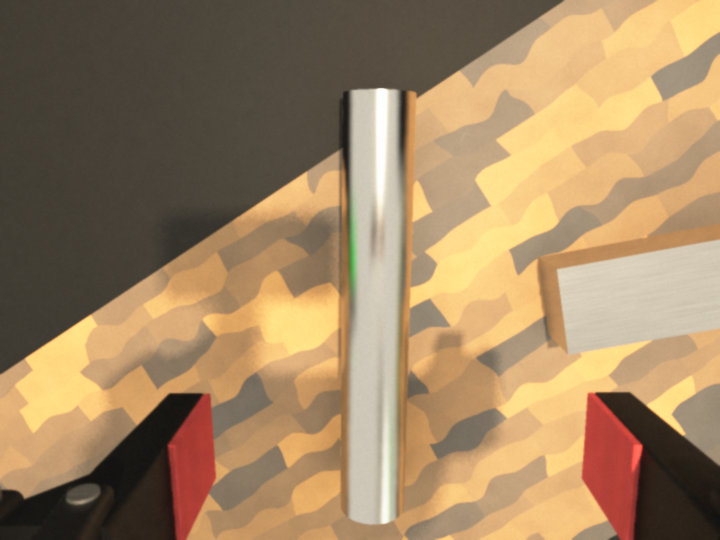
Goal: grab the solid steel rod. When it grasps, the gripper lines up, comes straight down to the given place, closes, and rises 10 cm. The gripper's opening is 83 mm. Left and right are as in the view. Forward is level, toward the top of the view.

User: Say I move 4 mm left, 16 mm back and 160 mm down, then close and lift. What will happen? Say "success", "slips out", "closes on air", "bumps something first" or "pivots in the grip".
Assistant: success

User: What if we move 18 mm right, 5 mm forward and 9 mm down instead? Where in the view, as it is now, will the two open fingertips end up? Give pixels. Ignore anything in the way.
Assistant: (298, 399) and (650, 398)

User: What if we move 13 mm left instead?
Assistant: (156, 435) and (524, 435)

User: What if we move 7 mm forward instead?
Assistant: (212, 408) and (586, 408)

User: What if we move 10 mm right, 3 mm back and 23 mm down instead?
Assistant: (276, 406) and (591, 406)

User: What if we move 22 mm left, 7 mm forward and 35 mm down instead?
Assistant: (170, 351) and (463, 350)

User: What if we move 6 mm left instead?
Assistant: (186, 435) and (555, 435)
